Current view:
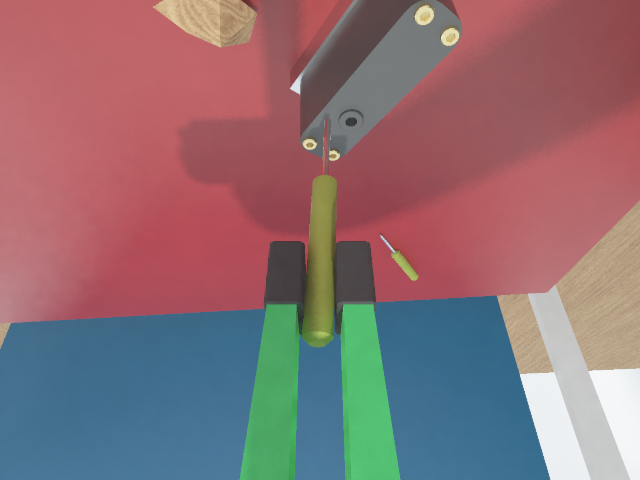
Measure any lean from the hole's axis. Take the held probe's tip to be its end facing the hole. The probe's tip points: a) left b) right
b

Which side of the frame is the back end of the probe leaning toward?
Left

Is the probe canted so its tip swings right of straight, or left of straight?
Right

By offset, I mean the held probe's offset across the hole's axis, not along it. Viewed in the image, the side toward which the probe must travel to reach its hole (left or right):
Right

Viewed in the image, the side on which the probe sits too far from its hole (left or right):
Left

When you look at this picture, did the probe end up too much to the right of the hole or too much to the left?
left

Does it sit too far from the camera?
No.

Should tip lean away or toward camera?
toward

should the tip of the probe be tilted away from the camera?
no
